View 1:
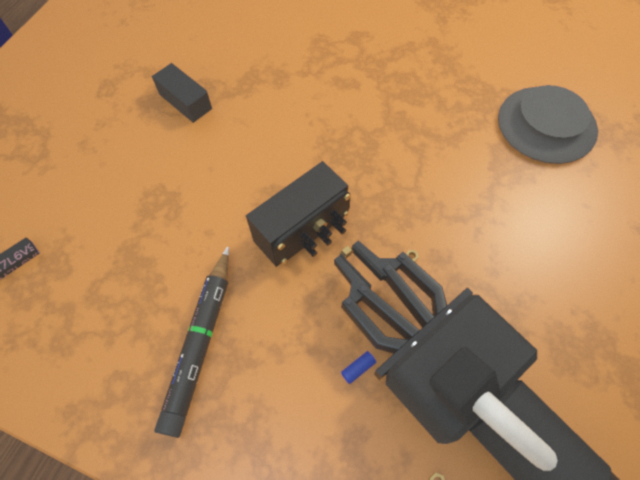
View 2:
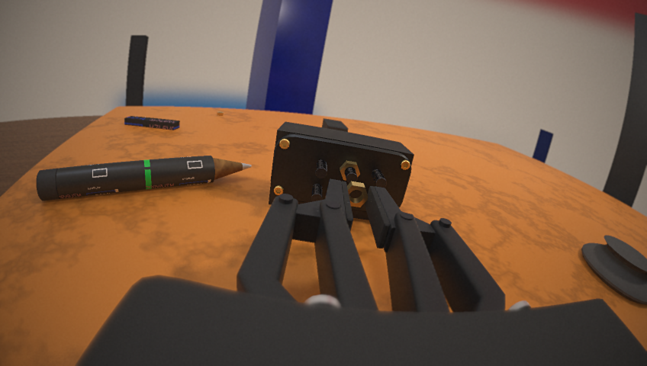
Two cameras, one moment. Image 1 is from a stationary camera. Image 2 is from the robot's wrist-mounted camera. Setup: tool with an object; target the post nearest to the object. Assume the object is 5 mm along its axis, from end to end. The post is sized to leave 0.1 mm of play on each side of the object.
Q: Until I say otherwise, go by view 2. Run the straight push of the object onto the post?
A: Yes. It's lined up and straight, so guide it straight on.
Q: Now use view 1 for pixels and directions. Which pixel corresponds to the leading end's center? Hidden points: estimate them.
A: [344, 250]
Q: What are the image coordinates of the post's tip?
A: [329, 235]
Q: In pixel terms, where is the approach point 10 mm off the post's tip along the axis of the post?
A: [338, 243]
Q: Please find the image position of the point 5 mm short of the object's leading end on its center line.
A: [348, 254]
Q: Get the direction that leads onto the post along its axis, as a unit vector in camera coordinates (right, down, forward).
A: [-0.65, -0.68, 0.35]
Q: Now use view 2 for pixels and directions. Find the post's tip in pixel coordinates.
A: [351, 178]
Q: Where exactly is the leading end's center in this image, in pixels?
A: [355, 191]
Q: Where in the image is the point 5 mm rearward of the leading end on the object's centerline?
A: [356, 196]
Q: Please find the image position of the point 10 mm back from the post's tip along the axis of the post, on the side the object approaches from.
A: [353, 185]
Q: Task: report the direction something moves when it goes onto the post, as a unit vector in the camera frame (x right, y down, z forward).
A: [0.01, -0.36, 0.93]
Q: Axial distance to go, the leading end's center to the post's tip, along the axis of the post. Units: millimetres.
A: 17.2 mm
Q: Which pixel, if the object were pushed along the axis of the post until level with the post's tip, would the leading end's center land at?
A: [351, 178]
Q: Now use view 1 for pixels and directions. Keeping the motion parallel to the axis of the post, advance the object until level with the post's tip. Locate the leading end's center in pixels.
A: [329, 235]
